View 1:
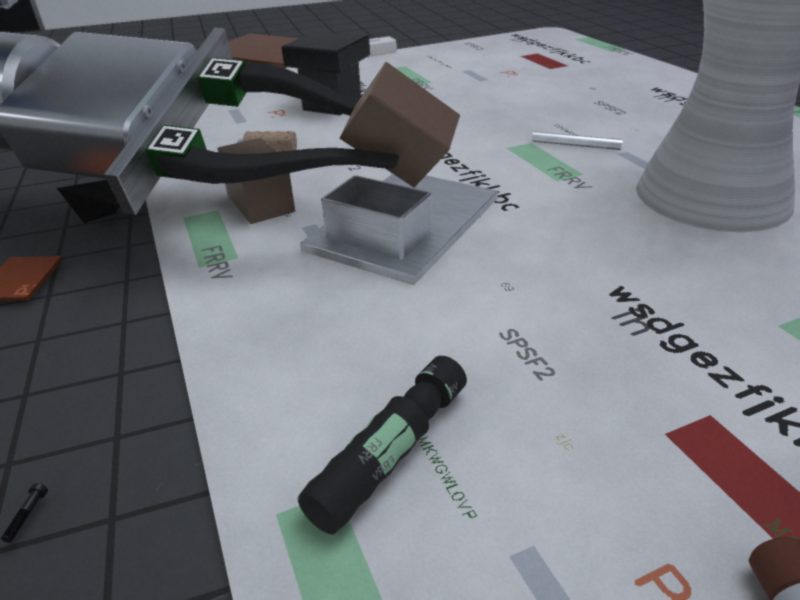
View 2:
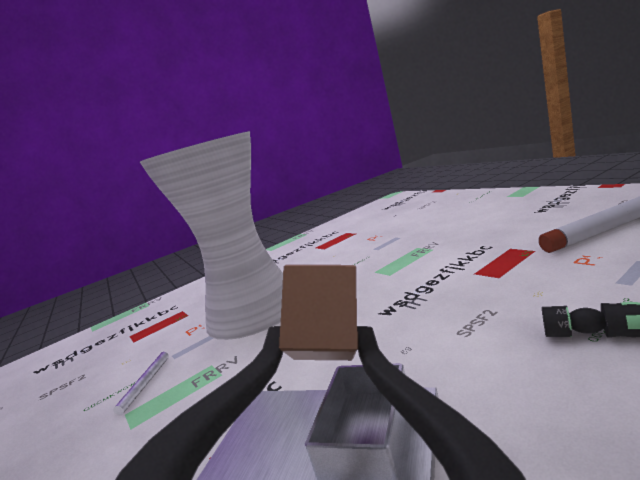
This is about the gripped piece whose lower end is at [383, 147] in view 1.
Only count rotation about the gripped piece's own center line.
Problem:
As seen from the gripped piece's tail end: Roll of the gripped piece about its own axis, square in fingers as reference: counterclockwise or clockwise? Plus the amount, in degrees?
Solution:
2 deg clockwise

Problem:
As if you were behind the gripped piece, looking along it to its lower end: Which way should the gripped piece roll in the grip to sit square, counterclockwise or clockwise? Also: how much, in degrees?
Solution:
2 deg counterclockwise
